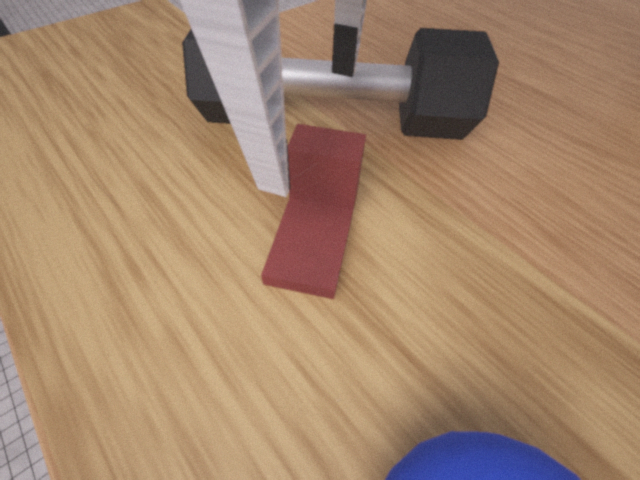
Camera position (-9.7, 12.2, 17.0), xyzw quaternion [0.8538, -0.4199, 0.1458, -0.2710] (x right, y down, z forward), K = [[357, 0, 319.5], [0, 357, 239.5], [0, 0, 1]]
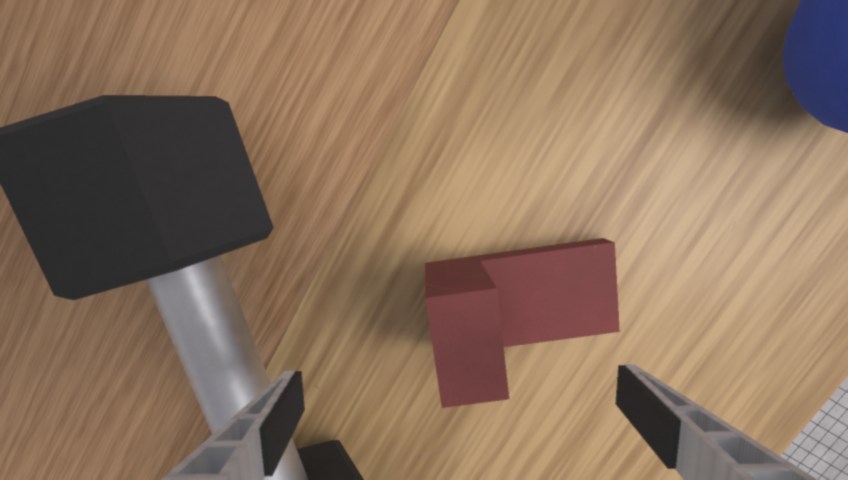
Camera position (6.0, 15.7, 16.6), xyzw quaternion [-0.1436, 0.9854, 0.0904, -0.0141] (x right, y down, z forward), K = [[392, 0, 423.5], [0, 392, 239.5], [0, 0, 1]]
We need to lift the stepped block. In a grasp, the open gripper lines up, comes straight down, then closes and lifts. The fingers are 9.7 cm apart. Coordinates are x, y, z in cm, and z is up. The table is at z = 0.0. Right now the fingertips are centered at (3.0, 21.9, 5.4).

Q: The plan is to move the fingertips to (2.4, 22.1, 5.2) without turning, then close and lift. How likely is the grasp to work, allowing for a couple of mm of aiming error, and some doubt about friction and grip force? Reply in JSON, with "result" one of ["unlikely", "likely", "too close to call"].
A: {"result": "unlikely"}

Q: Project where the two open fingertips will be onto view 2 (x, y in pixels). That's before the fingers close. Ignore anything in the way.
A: (322, 397) and (627, 391)

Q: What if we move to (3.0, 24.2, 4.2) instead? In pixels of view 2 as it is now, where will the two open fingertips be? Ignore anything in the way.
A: (299, 426) and (574, 421)

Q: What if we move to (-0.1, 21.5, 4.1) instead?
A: (402, 382) and (682, 377)

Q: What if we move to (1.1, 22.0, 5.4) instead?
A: (360, 408) and (669, 402)

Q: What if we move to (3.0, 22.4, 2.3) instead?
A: (324, 357) and (572, 352)
